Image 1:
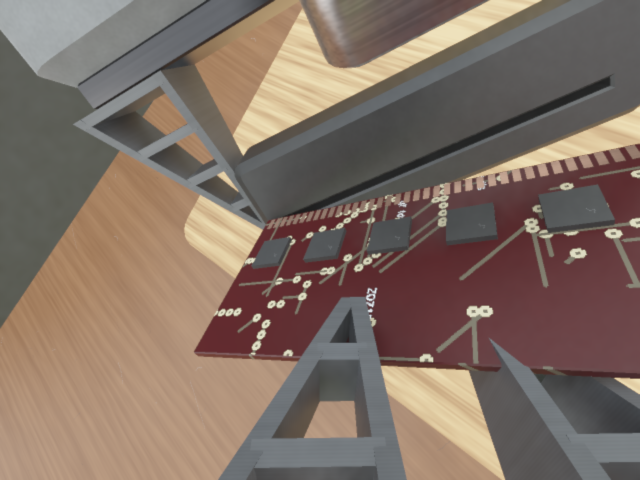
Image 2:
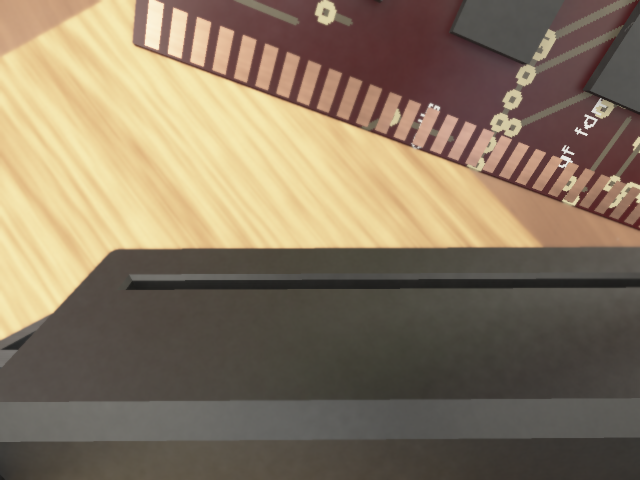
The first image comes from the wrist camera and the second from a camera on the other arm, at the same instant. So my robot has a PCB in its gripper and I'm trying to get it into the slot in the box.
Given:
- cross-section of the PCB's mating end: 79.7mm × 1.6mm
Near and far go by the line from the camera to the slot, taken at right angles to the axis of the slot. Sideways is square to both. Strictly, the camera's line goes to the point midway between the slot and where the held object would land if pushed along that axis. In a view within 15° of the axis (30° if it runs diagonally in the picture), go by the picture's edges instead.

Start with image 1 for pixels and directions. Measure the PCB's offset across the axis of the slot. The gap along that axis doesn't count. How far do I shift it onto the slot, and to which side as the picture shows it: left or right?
5.4 mm to the right
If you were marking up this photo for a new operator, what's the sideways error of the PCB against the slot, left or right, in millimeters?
Left, 5.4 mm
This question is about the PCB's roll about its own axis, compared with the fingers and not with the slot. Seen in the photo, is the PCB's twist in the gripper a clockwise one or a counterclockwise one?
It's a counterclockwise twist.
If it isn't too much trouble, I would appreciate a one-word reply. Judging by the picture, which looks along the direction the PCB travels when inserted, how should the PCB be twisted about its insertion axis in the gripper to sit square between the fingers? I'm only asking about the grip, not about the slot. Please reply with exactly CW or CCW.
CW
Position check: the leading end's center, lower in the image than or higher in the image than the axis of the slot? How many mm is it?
2.3 mm lower
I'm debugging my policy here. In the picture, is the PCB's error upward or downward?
Downward
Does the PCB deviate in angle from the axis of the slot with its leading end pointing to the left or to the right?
Right
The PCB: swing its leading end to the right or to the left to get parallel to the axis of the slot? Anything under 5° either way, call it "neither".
Left
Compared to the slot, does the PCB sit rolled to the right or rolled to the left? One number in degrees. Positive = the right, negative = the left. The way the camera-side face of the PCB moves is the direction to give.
1
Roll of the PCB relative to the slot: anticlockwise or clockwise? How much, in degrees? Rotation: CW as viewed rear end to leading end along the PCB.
1° clockwise
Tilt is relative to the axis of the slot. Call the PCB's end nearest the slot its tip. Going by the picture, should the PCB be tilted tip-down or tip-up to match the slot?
tip-down
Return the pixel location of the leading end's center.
[417, 192]
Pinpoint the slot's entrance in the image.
[428, 160]
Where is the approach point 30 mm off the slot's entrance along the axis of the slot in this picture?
[475, 221]
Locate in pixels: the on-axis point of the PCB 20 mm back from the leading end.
[409, 261]
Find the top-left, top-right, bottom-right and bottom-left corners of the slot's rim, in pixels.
[287, 216], [604, 80], [604, 89], [290, 222]
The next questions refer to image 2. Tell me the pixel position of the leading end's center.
[515, 185]
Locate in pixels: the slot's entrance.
[437, 280]
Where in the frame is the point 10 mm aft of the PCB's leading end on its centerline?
[575, 89]
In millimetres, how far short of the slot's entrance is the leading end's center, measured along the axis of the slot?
13.4 mm
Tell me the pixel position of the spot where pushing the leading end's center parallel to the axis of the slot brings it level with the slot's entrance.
[483, 281]
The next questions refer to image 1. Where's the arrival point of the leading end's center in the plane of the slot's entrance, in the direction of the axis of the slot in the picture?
[404, 168]
